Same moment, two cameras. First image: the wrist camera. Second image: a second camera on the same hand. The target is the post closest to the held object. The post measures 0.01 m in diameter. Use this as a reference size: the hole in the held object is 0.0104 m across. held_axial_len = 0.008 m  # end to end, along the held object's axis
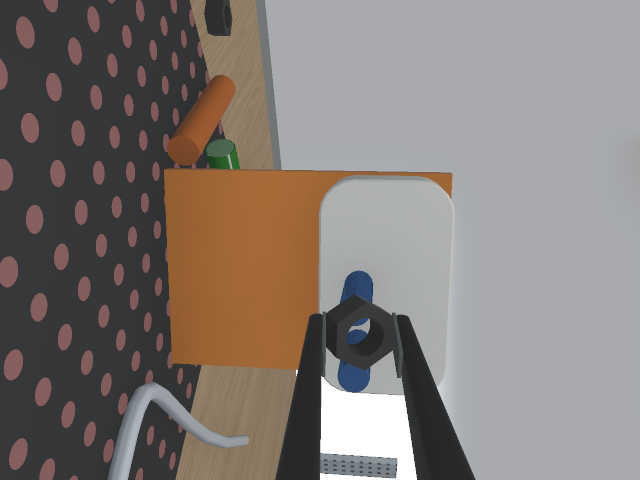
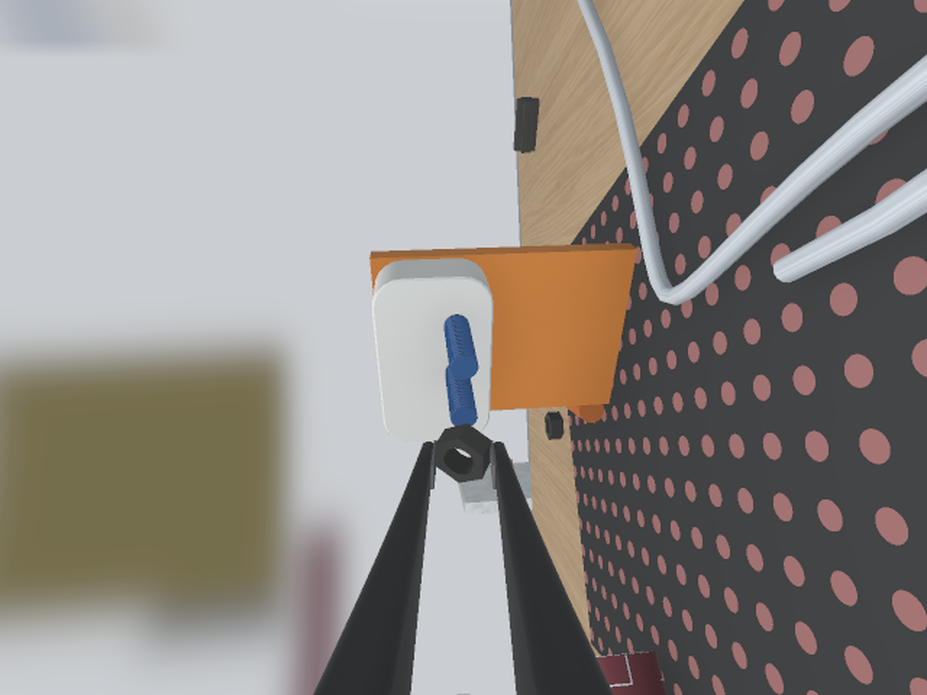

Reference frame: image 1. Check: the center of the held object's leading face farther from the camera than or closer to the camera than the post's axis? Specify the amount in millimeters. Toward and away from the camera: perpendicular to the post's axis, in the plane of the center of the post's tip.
0.1 mm closer

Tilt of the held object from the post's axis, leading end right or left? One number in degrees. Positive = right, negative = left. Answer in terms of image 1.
-26
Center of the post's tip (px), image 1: (354, 310)
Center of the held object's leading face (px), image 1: (352, 326)
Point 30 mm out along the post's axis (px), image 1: (349, 348)
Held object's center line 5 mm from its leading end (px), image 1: (360, 332)
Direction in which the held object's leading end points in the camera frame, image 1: [-0.34, -0.19, 0.92]
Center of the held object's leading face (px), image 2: (468, 444)
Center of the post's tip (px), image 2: (464, 418)
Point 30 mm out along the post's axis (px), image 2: (473, 480)
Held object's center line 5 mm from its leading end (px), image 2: (462, 454)
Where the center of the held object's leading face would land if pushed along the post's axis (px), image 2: (463, 418)
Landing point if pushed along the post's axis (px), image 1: (355, 310)
